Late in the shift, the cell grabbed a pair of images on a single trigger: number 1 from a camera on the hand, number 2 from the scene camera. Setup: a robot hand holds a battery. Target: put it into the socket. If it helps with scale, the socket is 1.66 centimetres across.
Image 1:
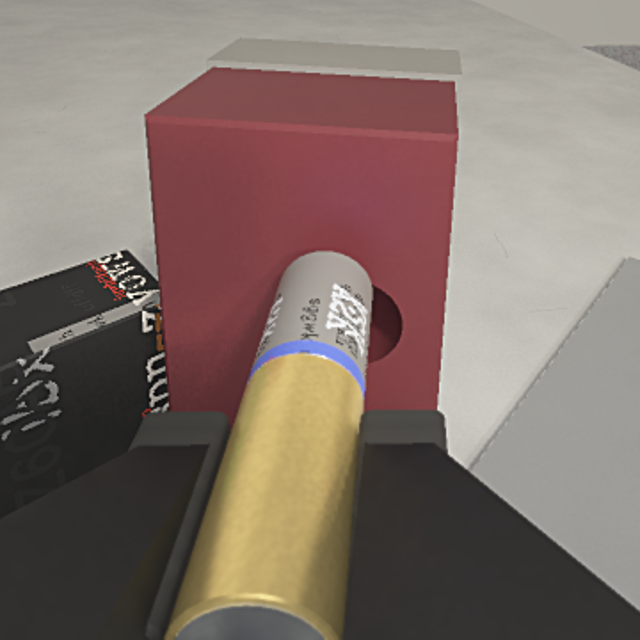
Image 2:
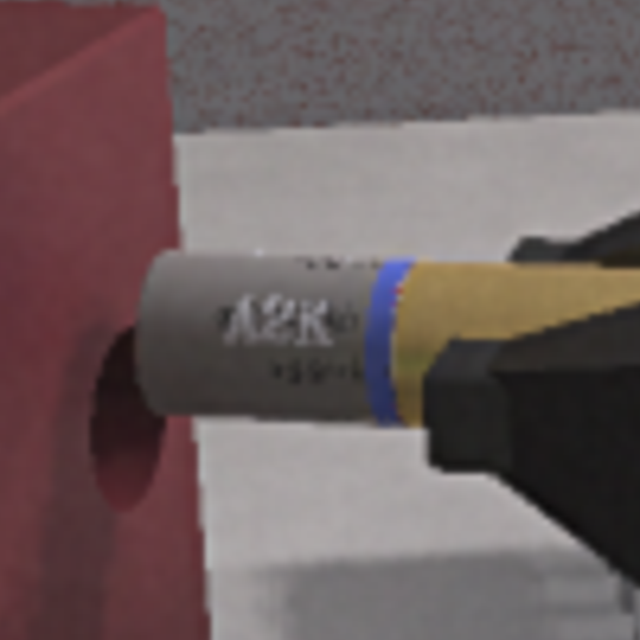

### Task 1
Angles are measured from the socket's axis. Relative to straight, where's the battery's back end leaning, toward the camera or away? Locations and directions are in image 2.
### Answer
It's leaning away from the camera.

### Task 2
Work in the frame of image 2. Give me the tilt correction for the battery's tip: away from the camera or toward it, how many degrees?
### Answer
Away from the camera, 3.2°

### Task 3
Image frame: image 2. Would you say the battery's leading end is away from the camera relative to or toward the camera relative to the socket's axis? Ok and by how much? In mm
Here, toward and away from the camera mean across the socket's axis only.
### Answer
6.8 mm toward

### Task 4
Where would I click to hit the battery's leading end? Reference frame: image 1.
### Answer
[326, 290]

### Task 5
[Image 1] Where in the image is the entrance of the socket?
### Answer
[353, 323]

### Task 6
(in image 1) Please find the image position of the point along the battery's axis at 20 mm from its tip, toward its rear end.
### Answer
[307, 385]

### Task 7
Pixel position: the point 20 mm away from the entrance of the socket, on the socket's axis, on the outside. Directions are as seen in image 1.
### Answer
[333, 415]

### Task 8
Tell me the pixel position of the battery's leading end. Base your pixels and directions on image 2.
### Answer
[161, 333]

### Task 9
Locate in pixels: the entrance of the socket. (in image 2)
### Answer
[129, 419]

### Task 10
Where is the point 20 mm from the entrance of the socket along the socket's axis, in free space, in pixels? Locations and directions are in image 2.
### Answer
[339, 436]

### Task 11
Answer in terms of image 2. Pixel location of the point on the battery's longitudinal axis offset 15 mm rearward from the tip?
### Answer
[326, 340]

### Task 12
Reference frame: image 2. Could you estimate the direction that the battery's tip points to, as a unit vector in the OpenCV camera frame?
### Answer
[-0.93, -0.04, 0.37]

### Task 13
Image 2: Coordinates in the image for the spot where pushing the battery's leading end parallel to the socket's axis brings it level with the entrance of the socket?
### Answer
[104, 329]

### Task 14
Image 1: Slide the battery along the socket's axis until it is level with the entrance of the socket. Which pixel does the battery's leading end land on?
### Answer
[332, 271]

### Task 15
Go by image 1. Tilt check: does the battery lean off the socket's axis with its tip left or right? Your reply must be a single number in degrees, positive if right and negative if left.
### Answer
-3.3

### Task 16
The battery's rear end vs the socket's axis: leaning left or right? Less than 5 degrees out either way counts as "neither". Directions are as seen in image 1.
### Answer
neither
